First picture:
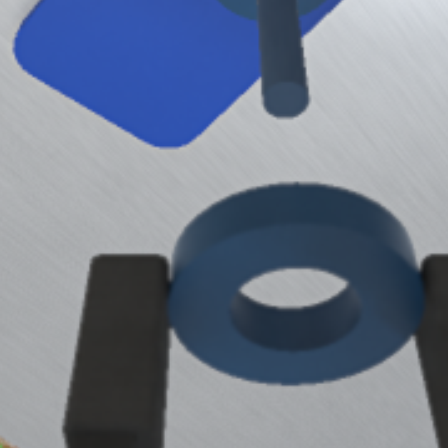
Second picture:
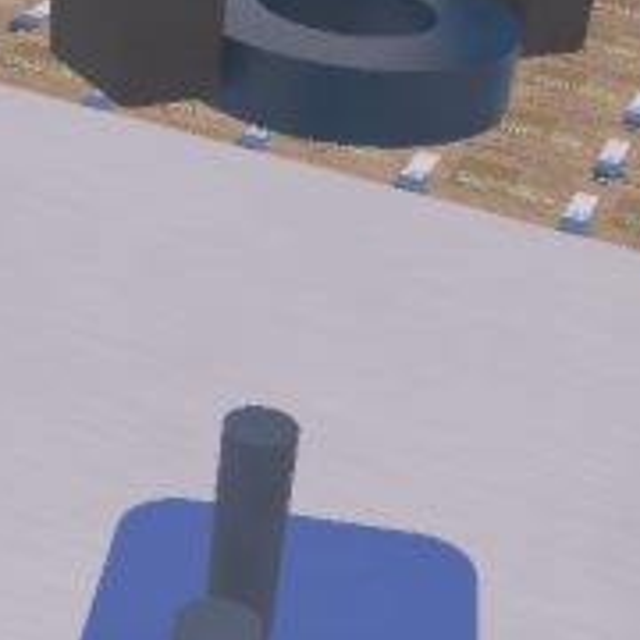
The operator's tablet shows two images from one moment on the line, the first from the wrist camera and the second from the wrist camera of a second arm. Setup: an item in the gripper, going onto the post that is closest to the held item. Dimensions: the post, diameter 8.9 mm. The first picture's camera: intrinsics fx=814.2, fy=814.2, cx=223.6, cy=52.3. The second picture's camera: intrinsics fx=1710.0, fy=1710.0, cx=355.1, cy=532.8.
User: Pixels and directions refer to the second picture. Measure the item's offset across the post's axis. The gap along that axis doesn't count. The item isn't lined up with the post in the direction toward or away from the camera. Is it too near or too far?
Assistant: Too near

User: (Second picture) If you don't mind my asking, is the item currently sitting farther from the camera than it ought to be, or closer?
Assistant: closer

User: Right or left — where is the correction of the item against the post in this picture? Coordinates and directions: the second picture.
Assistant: Left

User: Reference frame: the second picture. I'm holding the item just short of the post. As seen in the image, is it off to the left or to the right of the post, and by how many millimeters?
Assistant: To the right, 3.4 mm

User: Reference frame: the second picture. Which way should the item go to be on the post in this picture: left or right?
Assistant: left
